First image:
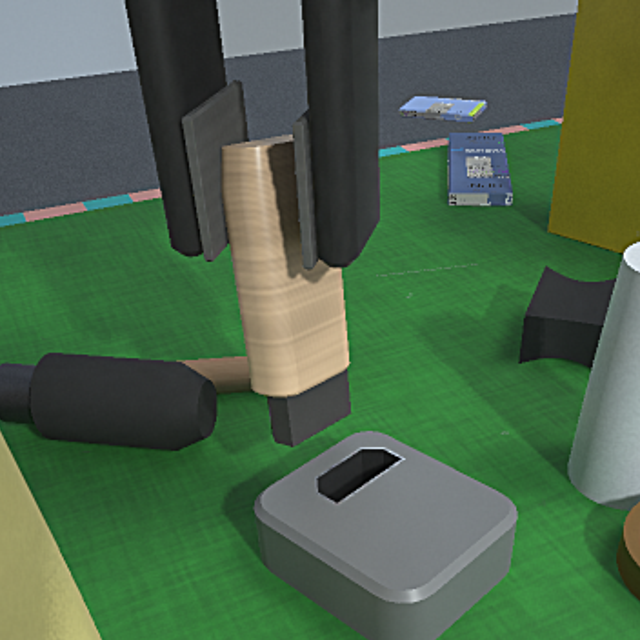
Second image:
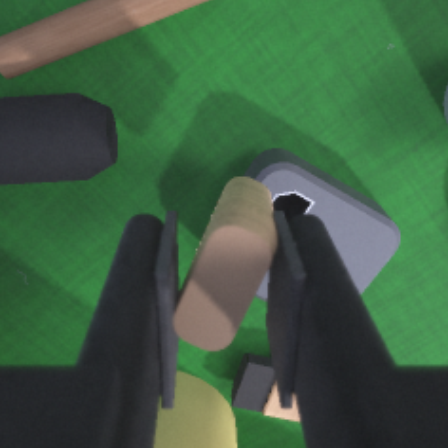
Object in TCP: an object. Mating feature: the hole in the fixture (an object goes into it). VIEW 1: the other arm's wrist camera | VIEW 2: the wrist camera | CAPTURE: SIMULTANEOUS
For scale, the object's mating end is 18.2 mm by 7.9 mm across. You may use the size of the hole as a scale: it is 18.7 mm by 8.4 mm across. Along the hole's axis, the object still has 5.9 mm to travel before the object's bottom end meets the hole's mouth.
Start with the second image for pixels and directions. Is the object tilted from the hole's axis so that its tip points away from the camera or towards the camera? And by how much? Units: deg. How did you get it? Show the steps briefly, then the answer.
If it were straight, the object would be seen about 22° from end-on
It's seen about 12° from end-on
Its rear end leans 22 - 12 = 10° towards the camera, so its tip points away from the camera
So: away, 10 degrees
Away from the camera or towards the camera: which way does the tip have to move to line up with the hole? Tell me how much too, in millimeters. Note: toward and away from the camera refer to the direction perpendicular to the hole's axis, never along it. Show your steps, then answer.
The second image: tip at (236, 215), hole at (276, 225)
The first image: tip at (308, 426), hole at (354, 472)
Let g be the gap along the axis, d the offset away from the second image's camera, and s the offset to the right in the second image
s ≈ -9.1 mm
In the second image it looks -5.1 mm out along the axis: 0.41 g + 0.91 d + 0.08 s = -5.1
In the first image it looks 9.3 mm out along the axis: 0.79 g - 0.61 d - 0.01 s = 9.3
Solving: g = 5.9 mm, d = -7.5 mm
So: away, 7.5 mm
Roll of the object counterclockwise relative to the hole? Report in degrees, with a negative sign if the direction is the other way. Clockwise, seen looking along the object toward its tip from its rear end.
7
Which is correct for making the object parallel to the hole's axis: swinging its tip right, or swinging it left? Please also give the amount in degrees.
left, 3 degrees
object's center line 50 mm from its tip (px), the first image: (274, 149)
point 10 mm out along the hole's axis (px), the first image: (353, 429)
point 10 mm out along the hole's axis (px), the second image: (281, 242)
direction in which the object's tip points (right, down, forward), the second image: [0.10, -0.29, 0.95]
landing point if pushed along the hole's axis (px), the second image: (234, 206)
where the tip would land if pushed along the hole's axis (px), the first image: (310, 450)
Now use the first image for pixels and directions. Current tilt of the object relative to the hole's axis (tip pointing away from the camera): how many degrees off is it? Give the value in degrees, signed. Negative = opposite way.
-11
